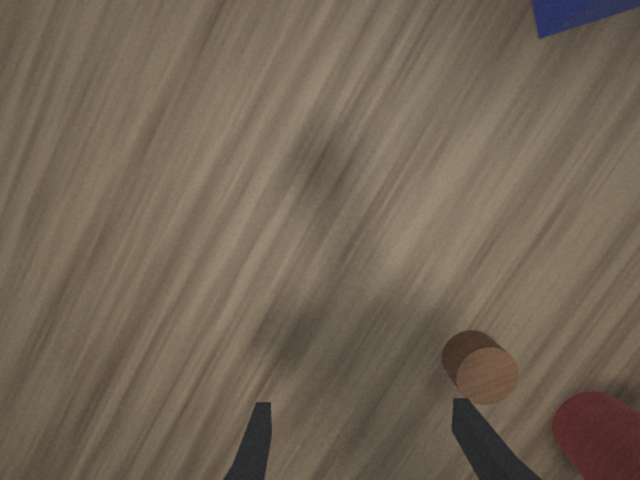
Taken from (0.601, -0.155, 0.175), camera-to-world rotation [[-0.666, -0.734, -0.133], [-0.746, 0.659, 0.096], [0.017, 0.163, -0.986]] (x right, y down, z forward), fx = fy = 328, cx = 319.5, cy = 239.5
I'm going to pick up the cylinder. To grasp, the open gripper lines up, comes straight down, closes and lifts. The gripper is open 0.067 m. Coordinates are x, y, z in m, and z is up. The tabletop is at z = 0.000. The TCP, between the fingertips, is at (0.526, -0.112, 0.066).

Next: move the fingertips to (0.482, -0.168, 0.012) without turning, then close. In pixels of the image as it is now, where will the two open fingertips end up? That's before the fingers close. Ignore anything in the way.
(418, 337) and (542, 335)

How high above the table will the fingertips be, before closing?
0.012 m

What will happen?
It slips out as the fingers close.
